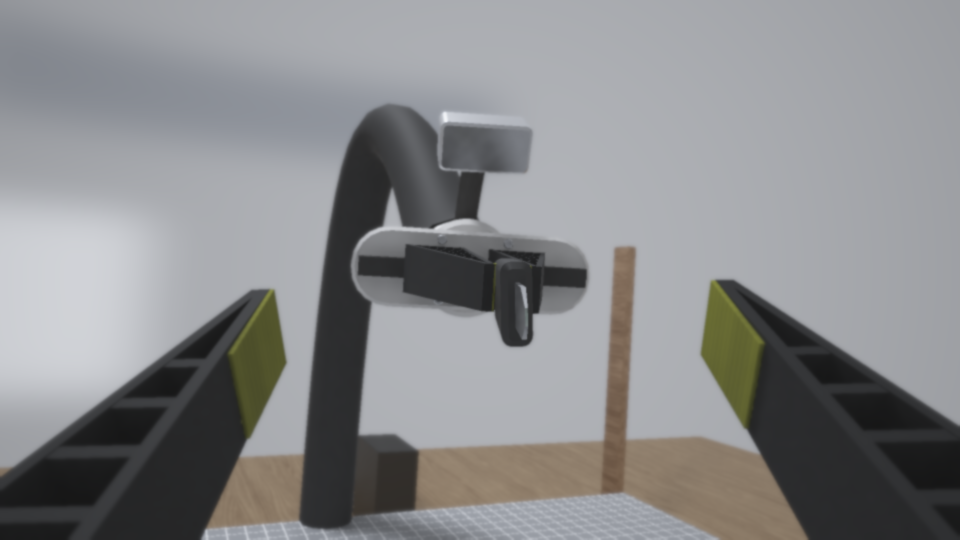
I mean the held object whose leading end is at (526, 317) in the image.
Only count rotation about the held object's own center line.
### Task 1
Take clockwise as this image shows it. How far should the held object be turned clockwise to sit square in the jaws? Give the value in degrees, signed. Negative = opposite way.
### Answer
5
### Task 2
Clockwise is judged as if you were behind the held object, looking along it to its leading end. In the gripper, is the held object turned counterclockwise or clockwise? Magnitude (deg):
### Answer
clockwise, 5 degrees
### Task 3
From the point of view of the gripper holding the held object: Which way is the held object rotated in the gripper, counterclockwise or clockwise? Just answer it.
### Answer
clockwise
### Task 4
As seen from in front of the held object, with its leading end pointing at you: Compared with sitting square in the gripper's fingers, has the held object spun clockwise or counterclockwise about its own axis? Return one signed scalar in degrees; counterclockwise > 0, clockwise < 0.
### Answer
5
